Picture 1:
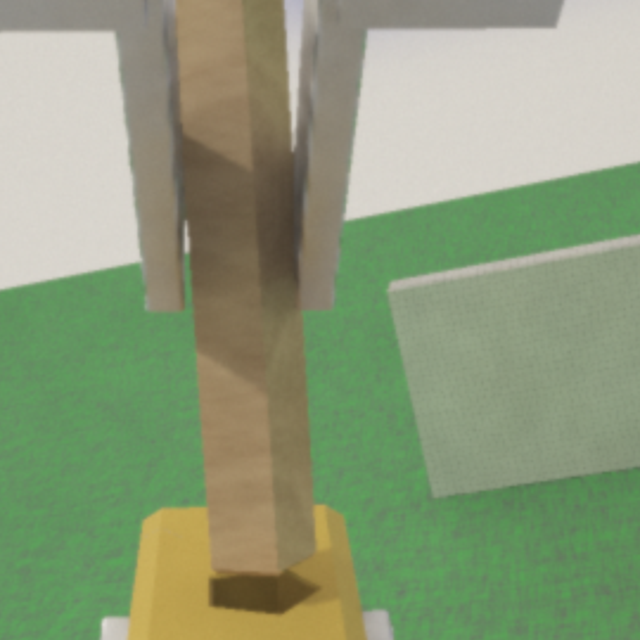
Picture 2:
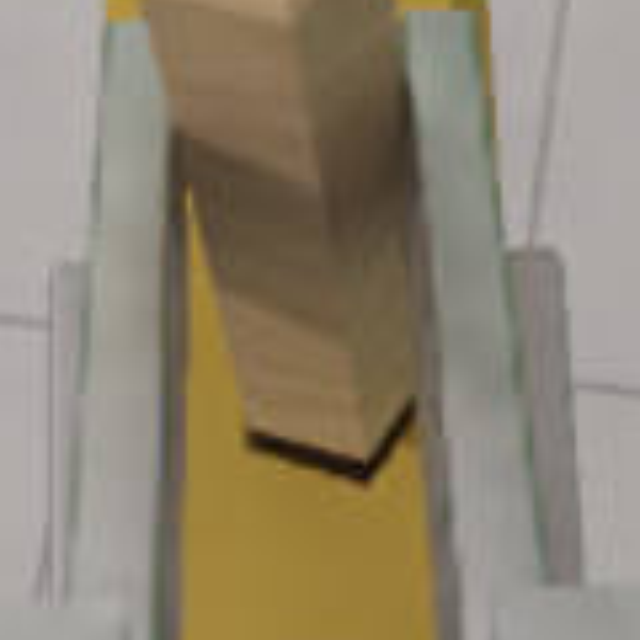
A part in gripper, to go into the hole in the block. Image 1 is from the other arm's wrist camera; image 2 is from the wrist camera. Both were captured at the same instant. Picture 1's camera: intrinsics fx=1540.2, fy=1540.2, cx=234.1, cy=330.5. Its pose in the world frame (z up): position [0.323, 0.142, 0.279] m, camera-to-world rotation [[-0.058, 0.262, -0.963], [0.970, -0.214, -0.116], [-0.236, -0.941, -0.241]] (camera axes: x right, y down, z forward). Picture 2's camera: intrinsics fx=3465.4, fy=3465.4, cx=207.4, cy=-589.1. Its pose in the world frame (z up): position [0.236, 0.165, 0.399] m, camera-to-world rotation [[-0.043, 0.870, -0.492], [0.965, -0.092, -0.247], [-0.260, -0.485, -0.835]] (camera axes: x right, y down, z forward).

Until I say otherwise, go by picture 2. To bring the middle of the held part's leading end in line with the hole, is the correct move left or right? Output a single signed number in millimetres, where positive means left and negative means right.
0.0

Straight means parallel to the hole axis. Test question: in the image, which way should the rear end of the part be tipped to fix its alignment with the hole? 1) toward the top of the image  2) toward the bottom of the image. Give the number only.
2

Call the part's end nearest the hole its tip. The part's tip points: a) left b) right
b
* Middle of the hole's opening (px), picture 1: (259, 589)
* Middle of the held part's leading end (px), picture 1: (259, 561)
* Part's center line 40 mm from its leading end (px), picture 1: (230, 127)
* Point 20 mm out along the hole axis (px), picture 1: (255, 383)
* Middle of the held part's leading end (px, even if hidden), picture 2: (332, 367)
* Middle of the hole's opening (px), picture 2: (333, 382)
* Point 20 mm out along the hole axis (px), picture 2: (325, 276)
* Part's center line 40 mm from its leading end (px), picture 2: (273, 50)
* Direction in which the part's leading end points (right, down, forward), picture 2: [0.09, 0.56, 0.82]
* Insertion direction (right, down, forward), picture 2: [0.05, 0.49, 0.87]
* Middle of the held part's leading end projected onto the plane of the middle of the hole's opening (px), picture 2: (333, 381)
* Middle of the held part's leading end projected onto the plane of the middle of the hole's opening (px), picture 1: (259, 589)

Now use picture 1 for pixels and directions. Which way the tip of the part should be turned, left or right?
It should be turned to the left.

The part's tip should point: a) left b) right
a
